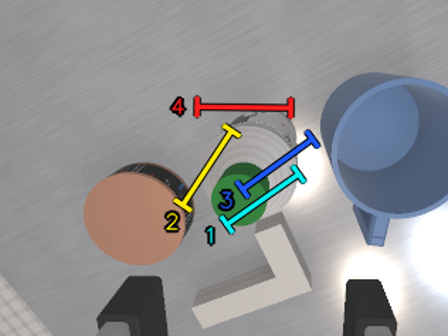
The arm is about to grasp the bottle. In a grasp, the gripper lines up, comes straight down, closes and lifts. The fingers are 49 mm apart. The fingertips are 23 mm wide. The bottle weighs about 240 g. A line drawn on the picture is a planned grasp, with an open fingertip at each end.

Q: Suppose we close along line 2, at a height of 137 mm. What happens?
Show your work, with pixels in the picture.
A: Open fingertips: (182, 205) and (231, 130)
Way in: clear.
The fingers overlap it by 11 mm from their tips.
They meet a corner or a slope.
That's too steep for friction to hold.
Answer: It slips out as the fingers close.
